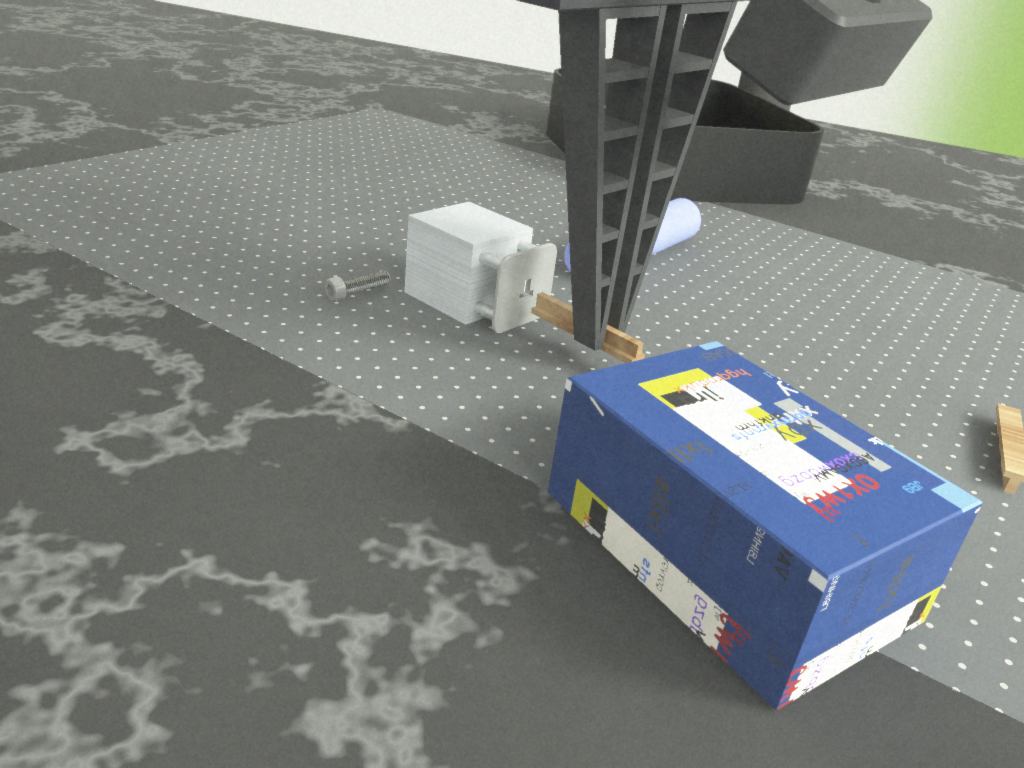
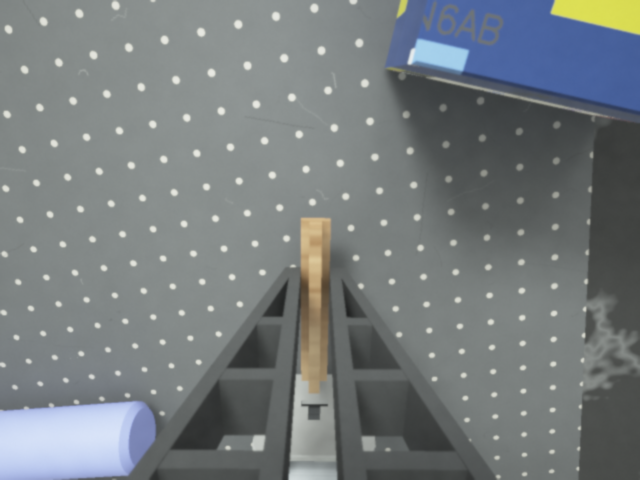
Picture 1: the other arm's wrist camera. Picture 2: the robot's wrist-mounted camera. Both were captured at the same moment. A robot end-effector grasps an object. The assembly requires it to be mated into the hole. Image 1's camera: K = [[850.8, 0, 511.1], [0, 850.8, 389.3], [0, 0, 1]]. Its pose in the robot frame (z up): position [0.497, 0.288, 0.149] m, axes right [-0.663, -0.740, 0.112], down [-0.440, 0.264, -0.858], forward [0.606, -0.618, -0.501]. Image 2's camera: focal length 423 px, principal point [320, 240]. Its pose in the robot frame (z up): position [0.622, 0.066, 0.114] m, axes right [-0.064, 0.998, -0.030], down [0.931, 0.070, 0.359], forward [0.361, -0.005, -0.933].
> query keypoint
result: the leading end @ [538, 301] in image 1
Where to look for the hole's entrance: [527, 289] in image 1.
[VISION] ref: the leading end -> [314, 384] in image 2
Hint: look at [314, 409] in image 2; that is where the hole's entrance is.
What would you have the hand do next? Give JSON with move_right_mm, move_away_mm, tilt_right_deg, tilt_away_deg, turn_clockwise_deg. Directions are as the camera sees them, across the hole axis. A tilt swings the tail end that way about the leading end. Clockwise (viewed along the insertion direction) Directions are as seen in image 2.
{"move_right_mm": -0.3, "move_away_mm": -2.8, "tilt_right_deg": -2, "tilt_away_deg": 0, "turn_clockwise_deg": 2}
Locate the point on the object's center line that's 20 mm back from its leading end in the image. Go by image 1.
[577, 321]
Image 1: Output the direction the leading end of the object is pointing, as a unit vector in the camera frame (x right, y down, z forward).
[-0.70, -0.43, 0.57]
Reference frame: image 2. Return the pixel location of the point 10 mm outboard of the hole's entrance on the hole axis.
[313, 381]
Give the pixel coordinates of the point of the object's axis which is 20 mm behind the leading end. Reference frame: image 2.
[314, 325]
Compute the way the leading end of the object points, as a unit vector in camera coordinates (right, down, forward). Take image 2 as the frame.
[-0.01, 0.93, 0.36]
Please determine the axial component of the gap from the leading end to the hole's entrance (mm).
6.7 mm
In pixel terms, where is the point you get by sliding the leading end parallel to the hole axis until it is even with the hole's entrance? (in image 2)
[314, 402]
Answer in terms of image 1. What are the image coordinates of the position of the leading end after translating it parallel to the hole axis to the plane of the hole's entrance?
[526, 295]
